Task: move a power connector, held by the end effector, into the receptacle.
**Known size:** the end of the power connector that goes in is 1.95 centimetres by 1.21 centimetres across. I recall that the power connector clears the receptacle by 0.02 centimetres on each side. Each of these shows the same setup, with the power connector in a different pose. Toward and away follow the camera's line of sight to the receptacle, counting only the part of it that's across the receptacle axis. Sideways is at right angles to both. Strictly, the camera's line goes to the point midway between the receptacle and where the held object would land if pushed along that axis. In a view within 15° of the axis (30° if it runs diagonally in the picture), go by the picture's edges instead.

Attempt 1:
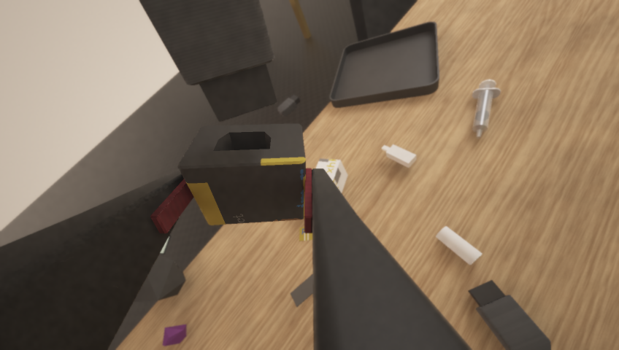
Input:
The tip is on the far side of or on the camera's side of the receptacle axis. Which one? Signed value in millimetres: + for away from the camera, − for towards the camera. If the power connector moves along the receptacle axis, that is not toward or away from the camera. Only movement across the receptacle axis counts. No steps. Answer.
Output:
0.5
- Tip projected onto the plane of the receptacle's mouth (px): (252, 138)
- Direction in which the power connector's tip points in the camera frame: [0.18, 0.72, 0.67]

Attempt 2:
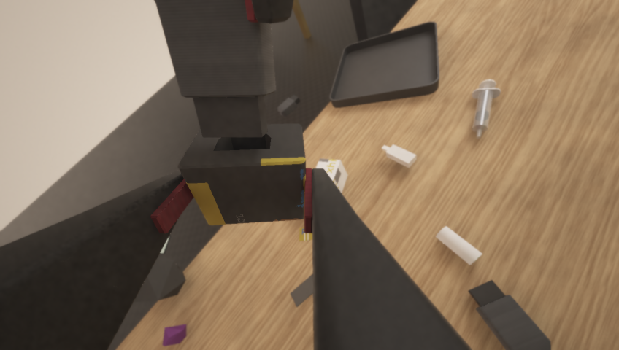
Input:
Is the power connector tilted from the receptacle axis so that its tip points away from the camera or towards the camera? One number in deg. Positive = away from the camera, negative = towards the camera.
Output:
-15
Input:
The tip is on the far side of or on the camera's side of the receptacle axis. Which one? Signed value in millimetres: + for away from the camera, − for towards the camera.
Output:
-4.5
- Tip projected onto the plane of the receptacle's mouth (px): (242, 147)
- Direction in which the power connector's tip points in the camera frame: [0.02, 0.90, 0.44]

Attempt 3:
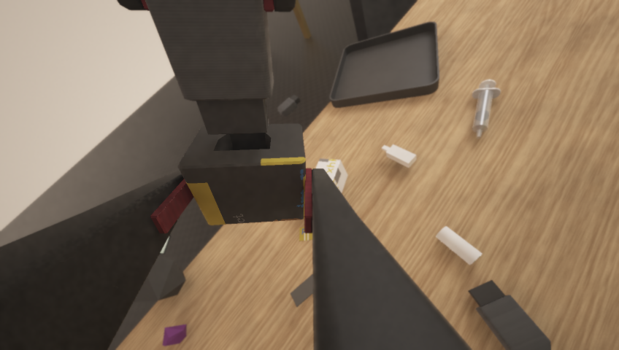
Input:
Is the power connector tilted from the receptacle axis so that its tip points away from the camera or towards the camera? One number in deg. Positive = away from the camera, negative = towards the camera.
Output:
0
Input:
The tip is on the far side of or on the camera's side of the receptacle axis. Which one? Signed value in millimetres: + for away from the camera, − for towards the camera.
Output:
0.0
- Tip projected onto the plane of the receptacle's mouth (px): (244, 140)
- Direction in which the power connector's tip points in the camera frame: [-0.01, 0.74, 0.67]

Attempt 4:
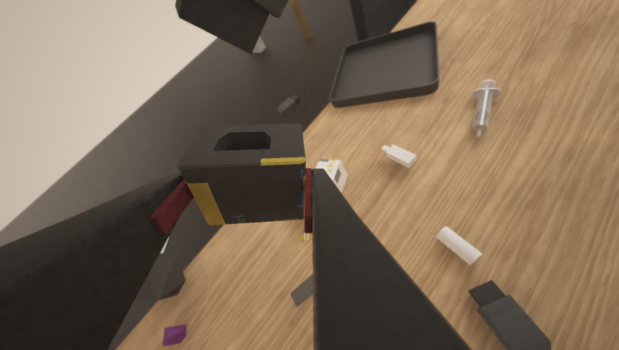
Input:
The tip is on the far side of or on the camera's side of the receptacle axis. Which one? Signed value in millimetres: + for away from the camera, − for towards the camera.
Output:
6.1
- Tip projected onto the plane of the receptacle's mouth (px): (239, 133)
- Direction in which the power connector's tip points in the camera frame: [-0.56, 0.64, 0.52]

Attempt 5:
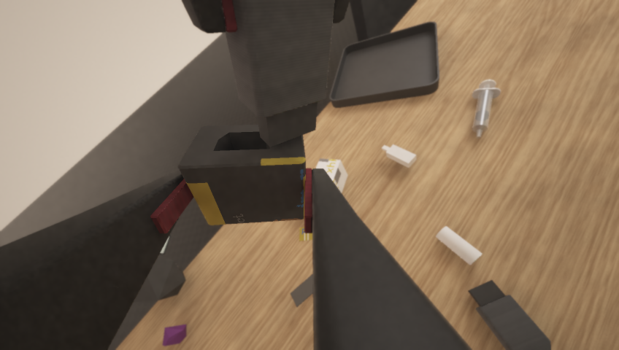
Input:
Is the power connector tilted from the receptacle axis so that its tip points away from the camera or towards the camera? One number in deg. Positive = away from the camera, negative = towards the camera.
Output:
3
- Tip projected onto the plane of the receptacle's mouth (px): (285, 138)
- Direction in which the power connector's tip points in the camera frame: [-0.03, 0.71, 0.70]

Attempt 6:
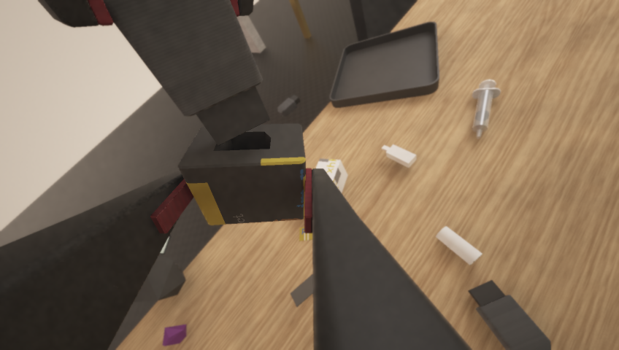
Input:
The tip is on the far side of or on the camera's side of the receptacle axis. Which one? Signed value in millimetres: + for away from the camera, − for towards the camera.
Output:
0.1
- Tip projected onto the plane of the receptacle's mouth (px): (244, 140)
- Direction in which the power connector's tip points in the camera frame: [0.27, 0.70, 0.67]

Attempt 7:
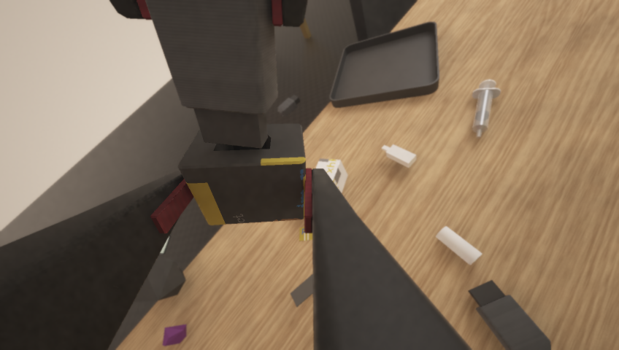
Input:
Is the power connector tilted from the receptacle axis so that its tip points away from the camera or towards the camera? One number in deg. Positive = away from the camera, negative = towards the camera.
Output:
-2
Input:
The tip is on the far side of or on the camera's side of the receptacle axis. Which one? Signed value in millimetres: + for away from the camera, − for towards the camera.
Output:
-4.2
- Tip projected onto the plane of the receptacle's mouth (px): (242, 147)
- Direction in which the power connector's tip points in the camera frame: [-0.05, 0.78, 0.63]

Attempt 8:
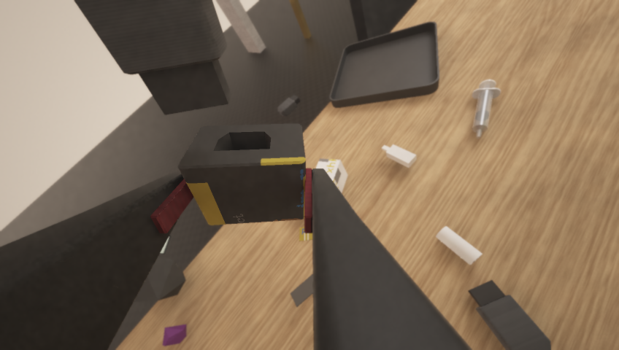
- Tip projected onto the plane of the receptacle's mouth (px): (215, 141)
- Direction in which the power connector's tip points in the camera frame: [0.11, 0.72, 0.68]
